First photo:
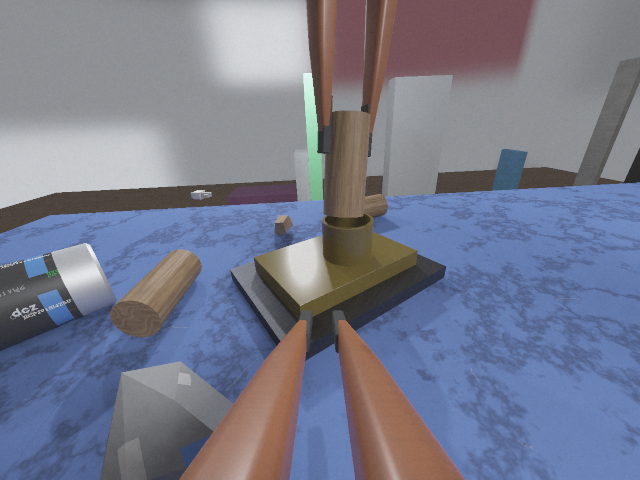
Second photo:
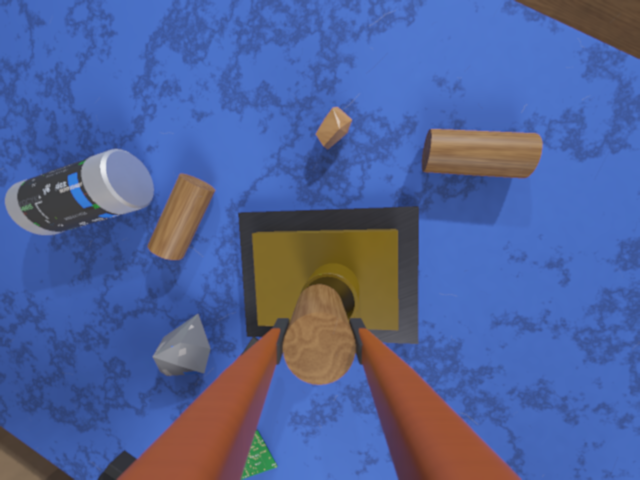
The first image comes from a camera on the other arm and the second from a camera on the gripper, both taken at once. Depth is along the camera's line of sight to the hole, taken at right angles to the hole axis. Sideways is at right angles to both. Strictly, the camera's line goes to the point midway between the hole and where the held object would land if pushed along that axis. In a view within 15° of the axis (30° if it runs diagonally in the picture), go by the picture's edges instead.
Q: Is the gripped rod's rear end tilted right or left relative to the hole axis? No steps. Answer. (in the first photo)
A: Right
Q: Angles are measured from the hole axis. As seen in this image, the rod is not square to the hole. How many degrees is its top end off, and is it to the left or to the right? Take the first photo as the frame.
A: 3 degrees, to the right
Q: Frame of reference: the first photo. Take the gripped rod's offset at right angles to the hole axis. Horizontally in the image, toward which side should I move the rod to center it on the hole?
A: The right.
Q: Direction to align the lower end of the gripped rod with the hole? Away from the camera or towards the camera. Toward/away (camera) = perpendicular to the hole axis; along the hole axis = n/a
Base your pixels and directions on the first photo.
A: Away
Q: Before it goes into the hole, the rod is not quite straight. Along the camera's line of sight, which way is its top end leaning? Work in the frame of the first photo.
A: Away from the camera
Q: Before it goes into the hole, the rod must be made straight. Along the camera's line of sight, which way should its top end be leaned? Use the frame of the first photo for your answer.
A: Toward the camera
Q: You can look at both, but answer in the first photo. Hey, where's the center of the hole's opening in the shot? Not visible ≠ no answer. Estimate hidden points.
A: (347, 219)
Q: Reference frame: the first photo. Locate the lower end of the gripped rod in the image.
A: (343, 214)
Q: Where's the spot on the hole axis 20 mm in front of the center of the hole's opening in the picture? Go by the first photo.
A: (347, 194)
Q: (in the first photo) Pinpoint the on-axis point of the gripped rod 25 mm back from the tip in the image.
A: (345, 180)
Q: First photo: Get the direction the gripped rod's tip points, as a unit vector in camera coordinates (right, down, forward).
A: [-0.03, 0.97, 0.24]
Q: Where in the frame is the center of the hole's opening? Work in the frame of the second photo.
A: (328, 302)
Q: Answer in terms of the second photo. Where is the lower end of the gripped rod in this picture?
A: (319, 307)
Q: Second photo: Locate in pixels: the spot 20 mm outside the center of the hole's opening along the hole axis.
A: (324, 313)
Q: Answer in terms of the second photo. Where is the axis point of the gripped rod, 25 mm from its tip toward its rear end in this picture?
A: (319, 318)
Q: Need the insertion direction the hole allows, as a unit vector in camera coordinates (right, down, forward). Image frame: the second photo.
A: [0.16, -0.12, 0.98]
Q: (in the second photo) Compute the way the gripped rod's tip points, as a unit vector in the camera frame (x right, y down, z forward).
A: [0.00, 0.00, 1.00]
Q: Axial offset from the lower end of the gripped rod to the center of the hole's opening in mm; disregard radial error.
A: 5.7 mm
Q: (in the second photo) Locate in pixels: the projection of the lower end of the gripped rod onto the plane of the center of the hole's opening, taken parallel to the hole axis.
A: (320, 304)
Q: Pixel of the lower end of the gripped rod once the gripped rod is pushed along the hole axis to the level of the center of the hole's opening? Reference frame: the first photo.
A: (343, 221)
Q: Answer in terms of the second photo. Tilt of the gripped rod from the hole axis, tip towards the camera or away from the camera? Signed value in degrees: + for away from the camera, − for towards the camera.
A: 10
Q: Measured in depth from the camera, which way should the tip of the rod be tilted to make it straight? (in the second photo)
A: Toward the camera
